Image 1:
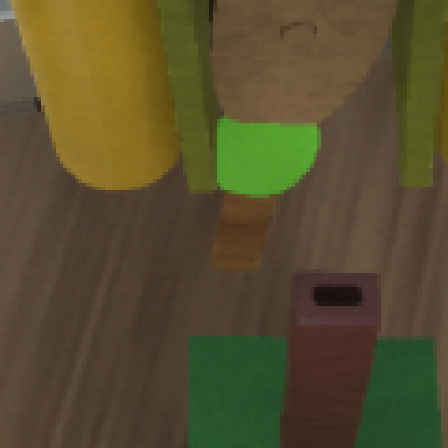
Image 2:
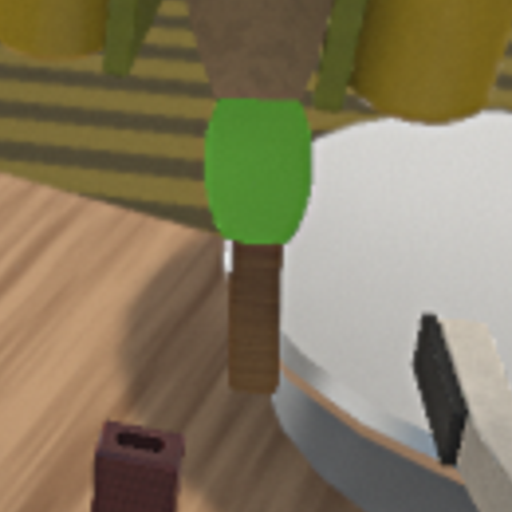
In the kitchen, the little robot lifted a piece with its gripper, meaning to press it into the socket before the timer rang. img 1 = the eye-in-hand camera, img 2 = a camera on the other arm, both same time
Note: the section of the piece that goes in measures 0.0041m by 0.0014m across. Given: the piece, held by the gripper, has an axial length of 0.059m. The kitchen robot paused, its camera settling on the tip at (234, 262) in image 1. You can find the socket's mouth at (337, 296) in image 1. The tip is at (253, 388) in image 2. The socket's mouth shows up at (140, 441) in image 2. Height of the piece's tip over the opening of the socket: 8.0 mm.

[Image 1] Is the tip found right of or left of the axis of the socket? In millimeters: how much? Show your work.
Tip at (234, 262), socket at (337, 296)
Gap along the axis ≈ 8.0 mm
Pushed straight in, it lands at (233, 299)
Its miss has a component of 102.8 px left
Scale that way ≈ 11.58 px/mm
Offset = 102.8 / 11.58 = 8.9 mm
Answer: Left, 8.9 mm

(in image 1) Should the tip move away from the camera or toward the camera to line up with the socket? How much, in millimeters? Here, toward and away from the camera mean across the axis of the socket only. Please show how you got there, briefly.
Image 1: tip at (234, 262), socket at (337, 296)
Image 2: tip at (253, 388), socket at (140, 441)
Let g be the gap along the axis, d the offset away from image 1's camera, and s the offset to the right in image 1
s ≈ -8.9 mm
In image 1 it looks 1.2 mm out along the axis: 0.38 g + 0.92 d + 0.07 s = 1.2
In image 2 it looks 5.3 mm out along the axis: 0.74 g - 0.66 d + 0.16 s = 5.3
Solving: g = 7.9 mm, d = -1.3 mm
Answer: Away, 1.3 mm

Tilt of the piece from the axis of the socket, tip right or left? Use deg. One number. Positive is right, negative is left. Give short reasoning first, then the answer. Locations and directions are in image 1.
Tip at (234, 262)
30 mm back along its center line: (276, 90)
If it were straight, that would be at (237, 89)
The difference has a component of 39.3 px right
At about 14.66 px/mm, that's 39.3 / 14.66 = 2.7 mm
Its back end leans asin(2.7 / 30) = 5° that way, so its tip points left
Answer: -5

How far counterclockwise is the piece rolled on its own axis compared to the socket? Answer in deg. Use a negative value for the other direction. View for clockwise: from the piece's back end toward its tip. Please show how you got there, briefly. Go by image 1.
Across its tip, its midline runs from (210, 261) to (258, 263)
Matched to the socket, that would run from (210, 261) to (258, 263)
So it's rolled about 0°
Answer: 0

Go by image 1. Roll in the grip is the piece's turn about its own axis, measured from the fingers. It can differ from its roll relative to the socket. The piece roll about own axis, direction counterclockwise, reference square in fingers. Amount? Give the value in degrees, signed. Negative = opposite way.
0
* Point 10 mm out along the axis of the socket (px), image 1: (344, 249)
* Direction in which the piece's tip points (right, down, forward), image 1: [-0.05, 0.56, 0.83]
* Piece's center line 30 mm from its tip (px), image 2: (260, 57)
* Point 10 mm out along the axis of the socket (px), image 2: (147, 353)
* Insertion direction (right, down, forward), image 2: [0.02, 0.83, 0.55]
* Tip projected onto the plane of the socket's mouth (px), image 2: (243, 459)

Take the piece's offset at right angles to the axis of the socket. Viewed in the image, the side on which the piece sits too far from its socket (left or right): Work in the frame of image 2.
Right
